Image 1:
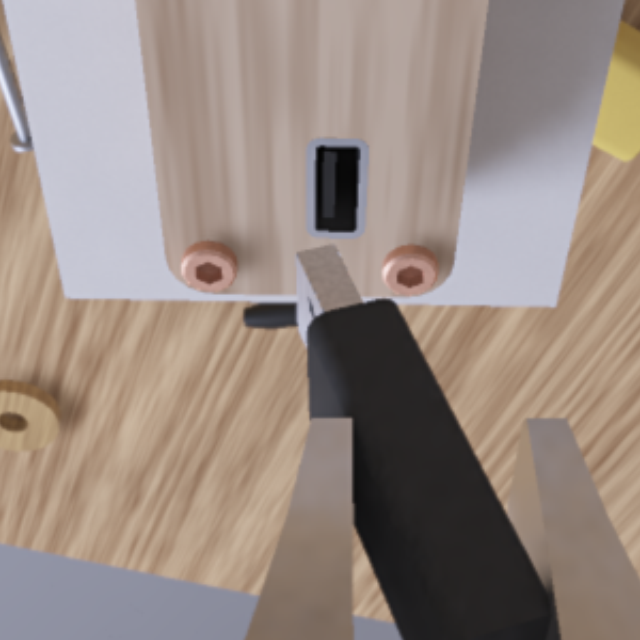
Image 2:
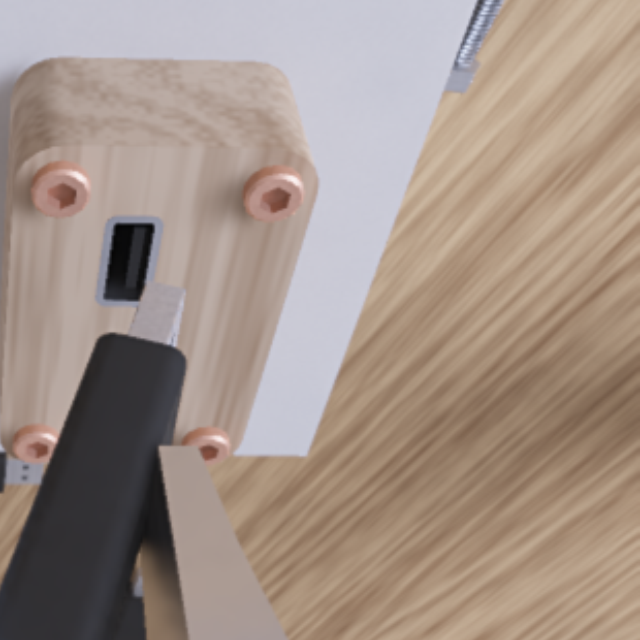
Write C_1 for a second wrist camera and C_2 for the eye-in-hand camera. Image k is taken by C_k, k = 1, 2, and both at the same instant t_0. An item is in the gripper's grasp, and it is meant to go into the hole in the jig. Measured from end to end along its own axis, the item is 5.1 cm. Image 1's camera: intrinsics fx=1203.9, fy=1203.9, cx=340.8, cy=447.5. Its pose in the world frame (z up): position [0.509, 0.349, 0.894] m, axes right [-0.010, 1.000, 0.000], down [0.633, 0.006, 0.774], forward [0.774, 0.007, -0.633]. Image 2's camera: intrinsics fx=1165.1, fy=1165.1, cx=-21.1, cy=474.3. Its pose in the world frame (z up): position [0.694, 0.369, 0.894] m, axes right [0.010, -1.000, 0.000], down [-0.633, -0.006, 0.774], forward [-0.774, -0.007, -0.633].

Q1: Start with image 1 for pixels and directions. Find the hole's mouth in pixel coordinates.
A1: (336, 190)

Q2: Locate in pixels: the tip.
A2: (315, 287)

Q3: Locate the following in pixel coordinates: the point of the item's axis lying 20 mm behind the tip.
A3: (376, 416)

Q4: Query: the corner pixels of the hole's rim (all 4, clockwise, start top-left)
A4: (315, 145), (360, 146), (356, 232), (314, 231)

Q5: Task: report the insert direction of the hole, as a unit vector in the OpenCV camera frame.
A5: [0.00, -0.77, 0.63]

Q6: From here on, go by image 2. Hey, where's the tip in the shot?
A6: (160, 322)

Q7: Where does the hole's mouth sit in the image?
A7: (128, 262)

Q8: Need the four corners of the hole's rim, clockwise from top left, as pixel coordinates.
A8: (113, 222), (156, 222), (142, 301), (102, 300)

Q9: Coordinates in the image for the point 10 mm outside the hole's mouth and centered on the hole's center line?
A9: (135, 318)

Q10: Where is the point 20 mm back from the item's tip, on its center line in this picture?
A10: (117, 447)

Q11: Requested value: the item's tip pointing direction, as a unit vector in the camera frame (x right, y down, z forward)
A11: [0.32, -0.73, 0.60]

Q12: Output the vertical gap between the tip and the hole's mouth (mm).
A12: 13.6

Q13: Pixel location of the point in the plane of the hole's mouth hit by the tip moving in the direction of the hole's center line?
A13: (149, 246)

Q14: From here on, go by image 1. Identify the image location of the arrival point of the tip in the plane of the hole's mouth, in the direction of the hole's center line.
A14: (317, 208)

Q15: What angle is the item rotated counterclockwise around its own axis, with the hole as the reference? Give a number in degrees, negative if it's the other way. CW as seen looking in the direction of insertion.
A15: 1.4

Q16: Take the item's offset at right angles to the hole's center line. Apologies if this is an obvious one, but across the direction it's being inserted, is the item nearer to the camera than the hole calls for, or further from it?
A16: further

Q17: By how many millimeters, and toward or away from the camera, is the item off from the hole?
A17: 2.7 mm away from the camera.

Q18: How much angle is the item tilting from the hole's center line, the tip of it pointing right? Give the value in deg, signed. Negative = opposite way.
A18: -18.7

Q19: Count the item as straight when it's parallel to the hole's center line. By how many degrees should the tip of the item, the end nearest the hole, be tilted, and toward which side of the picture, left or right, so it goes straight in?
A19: 18.7° to the right
